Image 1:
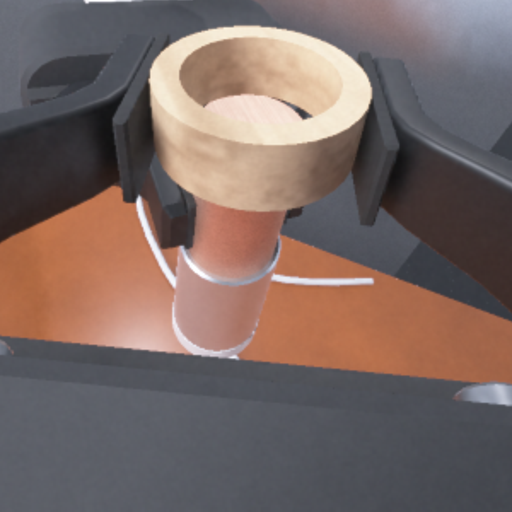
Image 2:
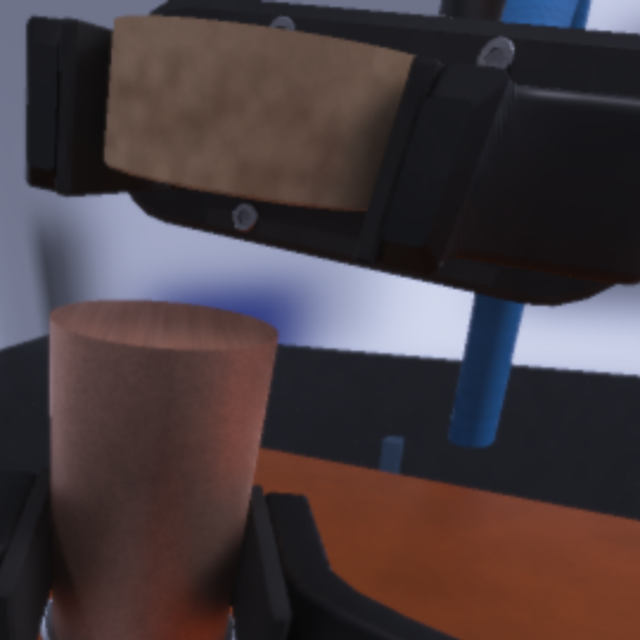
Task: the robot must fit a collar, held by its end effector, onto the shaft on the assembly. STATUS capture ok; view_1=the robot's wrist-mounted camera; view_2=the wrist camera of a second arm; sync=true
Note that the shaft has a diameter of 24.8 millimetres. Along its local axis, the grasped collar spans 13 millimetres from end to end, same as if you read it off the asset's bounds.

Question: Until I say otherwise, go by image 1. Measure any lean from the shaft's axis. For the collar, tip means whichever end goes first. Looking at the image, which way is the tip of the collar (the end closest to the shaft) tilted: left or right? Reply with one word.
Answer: right
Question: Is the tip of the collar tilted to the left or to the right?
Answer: The tip is tilted to the right.
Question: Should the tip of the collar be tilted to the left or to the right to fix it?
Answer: The tip should be tilted to the left.
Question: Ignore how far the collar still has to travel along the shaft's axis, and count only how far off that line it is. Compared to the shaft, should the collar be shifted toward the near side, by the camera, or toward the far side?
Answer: Toward the far side, 18.1 mm.
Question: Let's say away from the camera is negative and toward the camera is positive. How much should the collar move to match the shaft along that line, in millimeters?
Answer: -18.1 mm
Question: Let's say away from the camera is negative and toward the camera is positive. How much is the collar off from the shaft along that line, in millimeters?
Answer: +18.1 mm
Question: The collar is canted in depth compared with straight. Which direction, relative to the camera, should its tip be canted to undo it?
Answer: Away from the camera
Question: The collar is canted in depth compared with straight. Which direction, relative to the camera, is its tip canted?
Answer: Toward the camera
